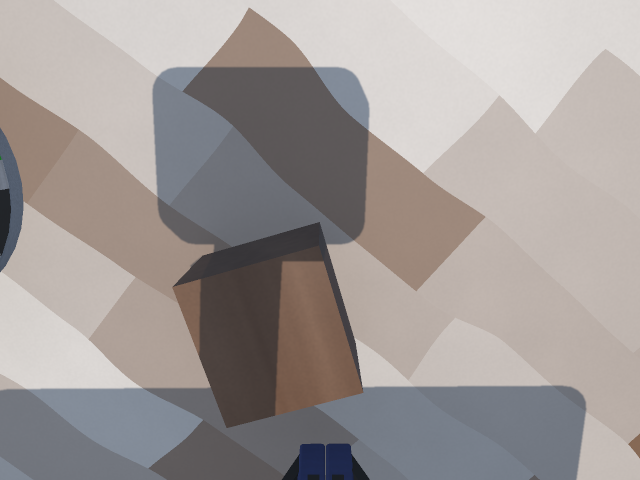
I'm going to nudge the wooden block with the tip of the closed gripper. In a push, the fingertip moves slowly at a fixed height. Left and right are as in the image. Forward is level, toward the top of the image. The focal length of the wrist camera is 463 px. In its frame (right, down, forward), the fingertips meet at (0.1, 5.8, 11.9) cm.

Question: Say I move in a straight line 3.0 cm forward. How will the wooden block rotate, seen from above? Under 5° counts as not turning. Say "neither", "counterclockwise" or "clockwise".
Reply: counterclockwise
